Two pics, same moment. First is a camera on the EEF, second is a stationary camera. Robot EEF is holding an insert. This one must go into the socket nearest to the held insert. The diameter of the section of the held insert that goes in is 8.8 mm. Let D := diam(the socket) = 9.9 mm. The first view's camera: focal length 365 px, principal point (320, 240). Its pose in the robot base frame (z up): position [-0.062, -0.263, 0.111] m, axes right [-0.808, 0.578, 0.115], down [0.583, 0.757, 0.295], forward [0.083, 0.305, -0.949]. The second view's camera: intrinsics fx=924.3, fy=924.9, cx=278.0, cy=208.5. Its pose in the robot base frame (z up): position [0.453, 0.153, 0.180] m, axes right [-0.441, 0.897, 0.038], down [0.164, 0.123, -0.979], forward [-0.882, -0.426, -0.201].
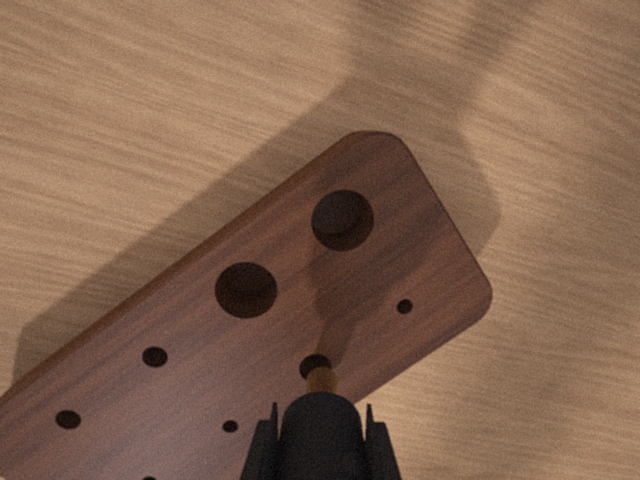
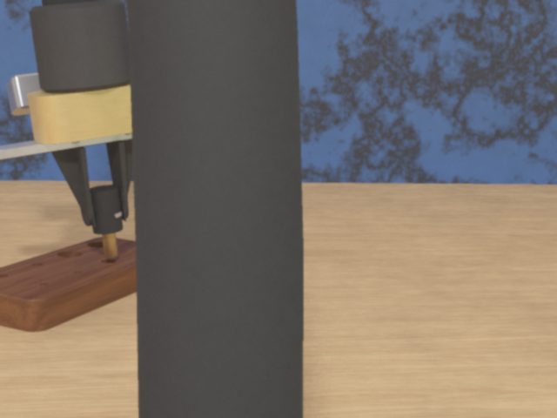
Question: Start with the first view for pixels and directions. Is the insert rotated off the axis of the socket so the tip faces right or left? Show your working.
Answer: Tip at (322, 379)
30 mm back along its center line: (321, 471)
If it were straight, that would be at (339, 472)
The difference has a component of 17.7 px left
At about 4.76 px/mm, that's 17.7 / 4.76 = 3.7 mm
Its tail end leans asin(3.7 / 30) = 7° that way, so its tip points right
So: Right

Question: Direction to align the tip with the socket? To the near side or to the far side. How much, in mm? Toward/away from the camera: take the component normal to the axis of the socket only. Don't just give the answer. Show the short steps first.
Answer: The first view: tip at (322, 379), socket at (315, 368)
The second view: tip at (111, 256), socket at (108, 261)
Let g be the gap along the axis, d the offset away from the first view's camera, and s the offset to the right in the first view
s ≈ 1.4 mm
In the first view it looks 3.4 mm out along the axis: 0.6 g + 0.8 d - 0.01 s = 3.4
In the second view it looks 3.3 mm out along the axis: 0.97 g - 0.23 d + 0.11 s = 3.3
Solving: g = 3.6 mm, d = 1.6 mm
So: 1.6 mm to the near side

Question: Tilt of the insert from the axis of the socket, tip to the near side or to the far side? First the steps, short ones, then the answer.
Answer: If it were straight, the insert would be seen about 39° from end-on
It's seen about 37° from end-on
Its tail end leans 39 - 37 = 2° to the near side, so its tip points to the far side
So: Far side
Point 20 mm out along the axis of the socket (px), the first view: (323, 419)
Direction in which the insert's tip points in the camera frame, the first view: [0.01, -0.28, 0.96]
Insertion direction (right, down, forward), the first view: [-0.12, -0.29, 0.95]
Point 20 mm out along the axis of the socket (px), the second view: (108, 231)
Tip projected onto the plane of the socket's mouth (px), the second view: (111, 261)
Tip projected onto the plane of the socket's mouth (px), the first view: (320, 371)
